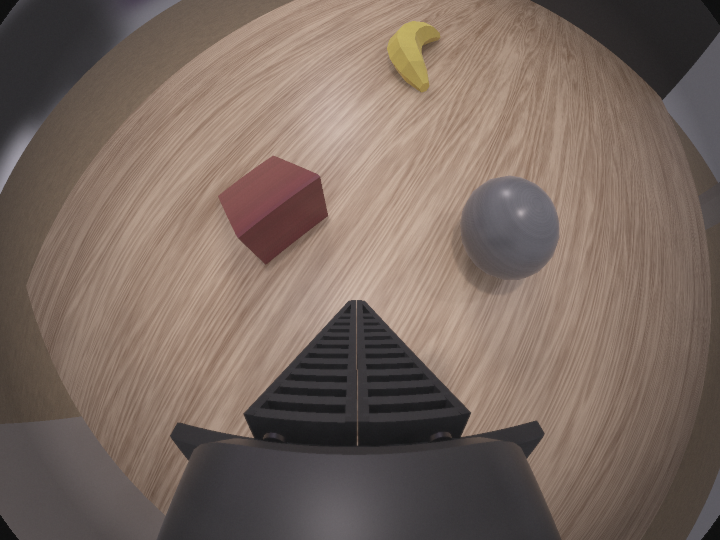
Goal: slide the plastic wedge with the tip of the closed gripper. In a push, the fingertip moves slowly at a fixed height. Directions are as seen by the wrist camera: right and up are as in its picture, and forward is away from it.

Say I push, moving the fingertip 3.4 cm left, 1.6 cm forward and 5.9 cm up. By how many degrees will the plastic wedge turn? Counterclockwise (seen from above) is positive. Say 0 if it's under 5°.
21
